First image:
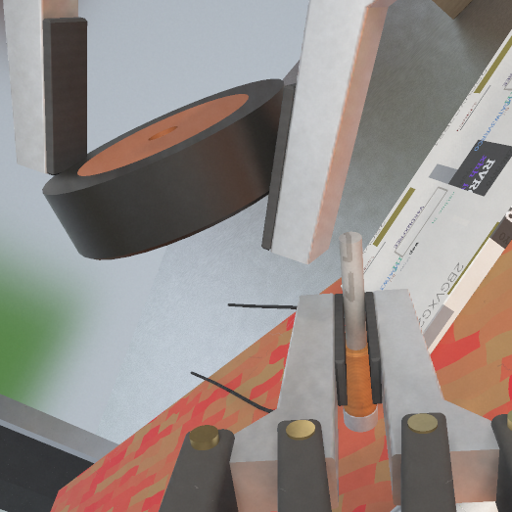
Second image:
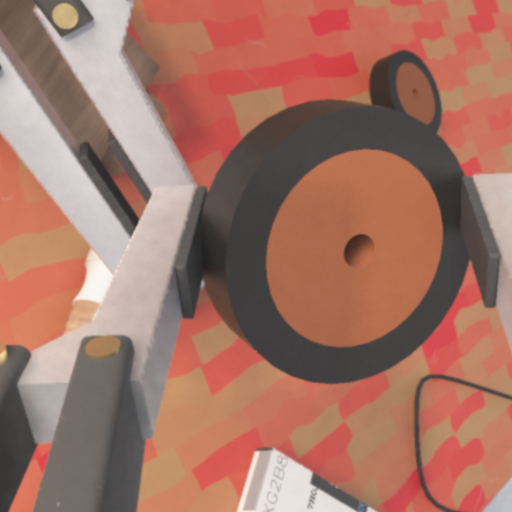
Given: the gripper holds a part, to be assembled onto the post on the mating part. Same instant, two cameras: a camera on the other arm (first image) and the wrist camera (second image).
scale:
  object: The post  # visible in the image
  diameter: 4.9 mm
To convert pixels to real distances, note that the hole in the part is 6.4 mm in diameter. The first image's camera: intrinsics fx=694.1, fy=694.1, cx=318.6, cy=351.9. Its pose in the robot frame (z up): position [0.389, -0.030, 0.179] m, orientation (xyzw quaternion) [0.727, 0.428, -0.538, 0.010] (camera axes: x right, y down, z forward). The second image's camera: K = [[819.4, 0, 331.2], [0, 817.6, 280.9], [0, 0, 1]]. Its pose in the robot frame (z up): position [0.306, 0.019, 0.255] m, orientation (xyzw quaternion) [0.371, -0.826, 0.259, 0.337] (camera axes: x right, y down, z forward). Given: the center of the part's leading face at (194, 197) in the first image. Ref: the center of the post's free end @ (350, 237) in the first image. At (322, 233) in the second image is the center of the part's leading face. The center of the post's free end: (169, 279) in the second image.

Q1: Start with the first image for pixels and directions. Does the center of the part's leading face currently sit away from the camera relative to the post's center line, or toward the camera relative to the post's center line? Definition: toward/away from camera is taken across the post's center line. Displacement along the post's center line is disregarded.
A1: away
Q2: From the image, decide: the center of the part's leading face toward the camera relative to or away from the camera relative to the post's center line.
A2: away
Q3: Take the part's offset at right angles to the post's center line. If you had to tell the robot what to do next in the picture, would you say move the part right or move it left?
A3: I'd say move it right.
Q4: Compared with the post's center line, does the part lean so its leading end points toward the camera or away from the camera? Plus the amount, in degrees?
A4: toward, 10.2°
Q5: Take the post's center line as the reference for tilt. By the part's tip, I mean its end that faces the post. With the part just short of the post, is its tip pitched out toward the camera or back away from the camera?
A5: Out toward the camera
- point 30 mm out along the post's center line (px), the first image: (341, 92)
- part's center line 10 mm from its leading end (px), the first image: (172, 152)
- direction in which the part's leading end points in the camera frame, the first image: [0.36, 0.80, 0.48]
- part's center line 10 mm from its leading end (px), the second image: (348, 245)
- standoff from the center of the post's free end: 10 mm
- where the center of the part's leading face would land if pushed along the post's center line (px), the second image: (315, 221)
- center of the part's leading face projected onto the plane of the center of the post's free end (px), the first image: (202, 237)
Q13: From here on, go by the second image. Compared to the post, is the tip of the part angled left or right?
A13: Left.
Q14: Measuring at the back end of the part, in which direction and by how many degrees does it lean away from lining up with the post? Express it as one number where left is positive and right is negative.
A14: -17.9°
